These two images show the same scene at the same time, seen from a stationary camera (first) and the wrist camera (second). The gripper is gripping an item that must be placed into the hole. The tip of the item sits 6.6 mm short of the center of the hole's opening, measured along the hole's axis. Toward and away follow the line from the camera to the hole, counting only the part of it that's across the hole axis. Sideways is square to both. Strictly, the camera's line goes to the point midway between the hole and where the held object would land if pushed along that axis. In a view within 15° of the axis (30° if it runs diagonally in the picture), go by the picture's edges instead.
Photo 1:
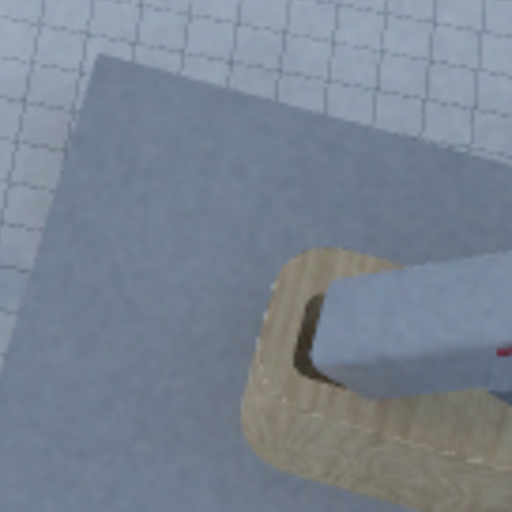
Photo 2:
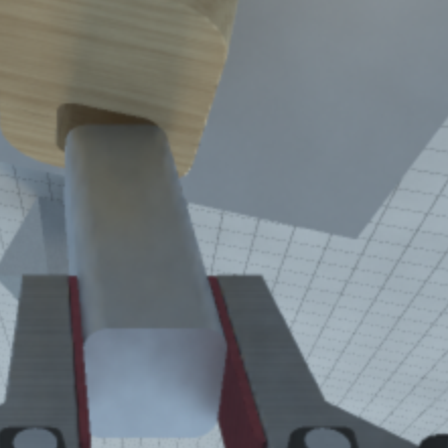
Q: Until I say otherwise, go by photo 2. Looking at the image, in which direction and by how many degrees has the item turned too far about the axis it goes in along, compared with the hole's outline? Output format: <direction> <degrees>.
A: counterclockwise 4
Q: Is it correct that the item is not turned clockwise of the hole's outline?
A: Yes
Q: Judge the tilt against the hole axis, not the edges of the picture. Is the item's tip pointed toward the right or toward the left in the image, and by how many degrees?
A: Toward the left, 10°
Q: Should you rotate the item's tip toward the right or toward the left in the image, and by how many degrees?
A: Toward the right, 10°
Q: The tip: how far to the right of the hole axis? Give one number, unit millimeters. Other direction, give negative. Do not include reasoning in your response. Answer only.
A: +3
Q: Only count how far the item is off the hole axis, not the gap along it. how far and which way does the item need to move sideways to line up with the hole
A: 3 mm left
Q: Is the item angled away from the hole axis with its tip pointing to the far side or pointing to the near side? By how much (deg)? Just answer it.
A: far side, 37°
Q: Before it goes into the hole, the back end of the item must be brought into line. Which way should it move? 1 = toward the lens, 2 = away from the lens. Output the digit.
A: 2
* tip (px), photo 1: (355, 339)
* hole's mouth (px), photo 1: (349, 345)
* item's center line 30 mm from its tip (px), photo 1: (475, 323)
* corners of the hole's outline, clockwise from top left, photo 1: (309, 289), (409, 317), (390, 401), (289, 373)
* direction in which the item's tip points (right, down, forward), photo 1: [-0.53, 0.18, 0.83]
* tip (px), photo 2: (115, 171)
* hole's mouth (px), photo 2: (106, 137)
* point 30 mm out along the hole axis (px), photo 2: (68, 288)
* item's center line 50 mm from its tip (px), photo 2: (144, 340)
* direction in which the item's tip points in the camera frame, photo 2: [0.00, -0.53, 0.85]
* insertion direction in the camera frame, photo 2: [0.24, -0.90, 0.36]
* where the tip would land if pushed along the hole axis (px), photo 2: (122, 139)
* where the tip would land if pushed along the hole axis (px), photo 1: (349, 359)
